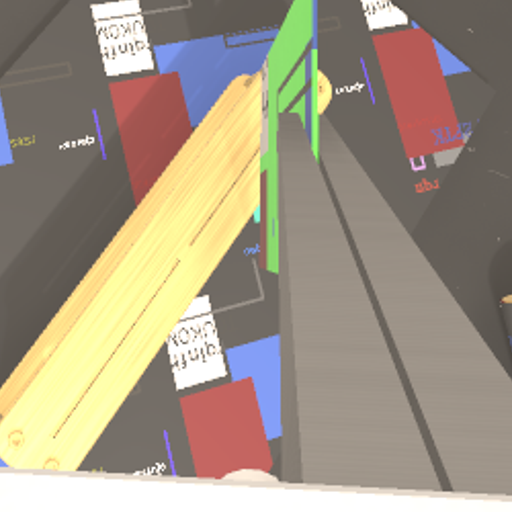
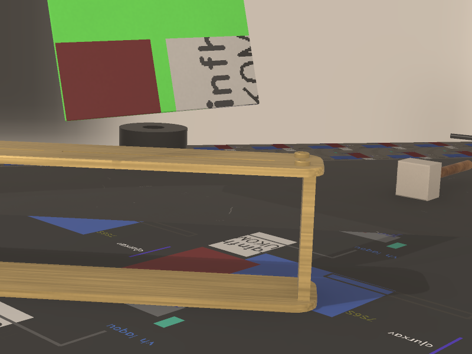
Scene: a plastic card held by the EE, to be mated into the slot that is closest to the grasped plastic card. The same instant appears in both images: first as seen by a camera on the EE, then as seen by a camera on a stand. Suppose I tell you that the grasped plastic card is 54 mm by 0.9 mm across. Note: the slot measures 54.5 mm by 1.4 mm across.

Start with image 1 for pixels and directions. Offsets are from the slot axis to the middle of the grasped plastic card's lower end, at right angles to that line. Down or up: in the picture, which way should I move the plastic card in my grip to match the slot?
up

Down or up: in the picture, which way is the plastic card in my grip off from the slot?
down

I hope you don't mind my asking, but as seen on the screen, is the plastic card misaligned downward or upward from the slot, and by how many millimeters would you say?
Downward, 0.8 mm

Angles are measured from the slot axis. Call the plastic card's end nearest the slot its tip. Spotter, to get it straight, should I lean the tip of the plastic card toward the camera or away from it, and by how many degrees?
Toward the camera, 16°

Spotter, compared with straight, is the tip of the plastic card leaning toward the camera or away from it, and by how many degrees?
Away from the camera, 16°

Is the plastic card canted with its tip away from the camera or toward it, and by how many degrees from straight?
Tip away from the camera, 16°

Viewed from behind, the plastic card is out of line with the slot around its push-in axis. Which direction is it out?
Counterclockwise

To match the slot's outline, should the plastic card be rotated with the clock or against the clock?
with

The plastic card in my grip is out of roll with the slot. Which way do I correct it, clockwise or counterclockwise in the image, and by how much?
Clockwise, by 36°.

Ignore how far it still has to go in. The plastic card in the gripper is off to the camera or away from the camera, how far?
Away from the camera, 0.9 mm.
